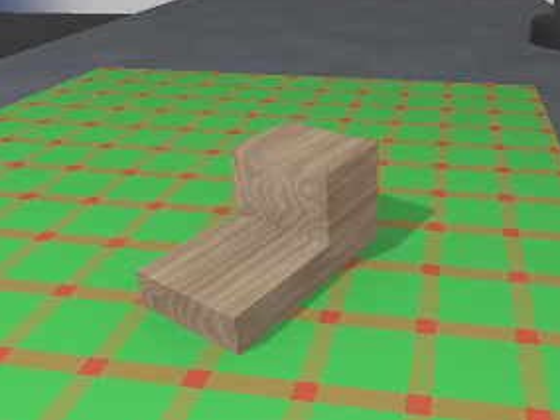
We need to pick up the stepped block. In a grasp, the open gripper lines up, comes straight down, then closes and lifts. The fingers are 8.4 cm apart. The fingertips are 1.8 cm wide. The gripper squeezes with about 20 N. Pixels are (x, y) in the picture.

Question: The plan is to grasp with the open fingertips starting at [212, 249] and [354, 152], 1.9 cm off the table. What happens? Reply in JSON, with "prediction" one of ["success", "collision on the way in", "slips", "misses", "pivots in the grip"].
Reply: {"prediction": "success"}
